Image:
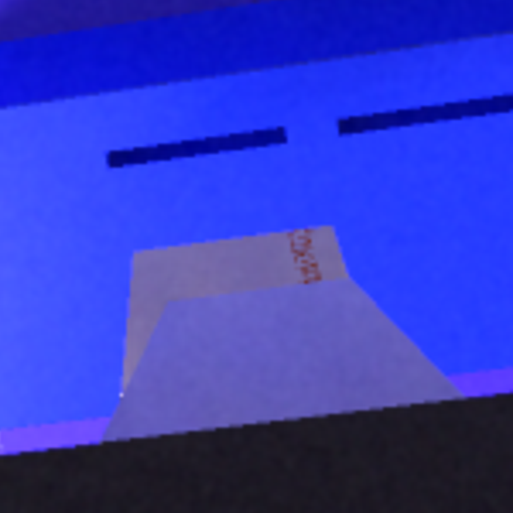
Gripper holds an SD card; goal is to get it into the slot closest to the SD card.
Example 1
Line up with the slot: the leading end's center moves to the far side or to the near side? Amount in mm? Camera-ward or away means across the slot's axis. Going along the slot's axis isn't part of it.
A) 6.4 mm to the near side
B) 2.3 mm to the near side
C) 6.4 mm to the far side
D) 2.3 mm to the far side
A
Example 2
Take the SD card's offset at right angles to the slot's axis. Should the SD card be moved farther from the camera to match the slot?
No
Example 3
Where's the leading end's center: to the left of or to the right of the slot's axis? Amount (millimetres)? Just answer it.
3.7 mm right
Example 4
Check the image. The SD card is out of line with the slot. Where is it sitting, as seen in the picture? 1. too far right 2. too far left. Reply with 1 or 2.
1
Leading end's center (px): x=233, y=245
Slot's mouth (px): x=195, y=147
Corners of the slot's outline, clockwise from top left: x=104, y=151, x=285, y=126, x=288, y=143, x=107, y=168
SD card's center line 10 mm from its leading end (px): x=237, y=283
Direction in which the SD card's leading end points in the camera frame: [0.04, -0.31, 0.95]
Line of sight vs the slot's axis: 20°
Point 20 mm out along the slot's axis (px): x=198, y=206
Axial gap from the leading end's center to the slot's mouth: 17.5 mm
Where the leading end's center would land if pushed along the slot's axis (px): x=226, y=190
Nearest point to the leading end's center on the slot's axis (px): x=198, y=198
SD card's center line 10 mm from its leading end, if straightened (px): x=237, y=283
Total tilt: 0°
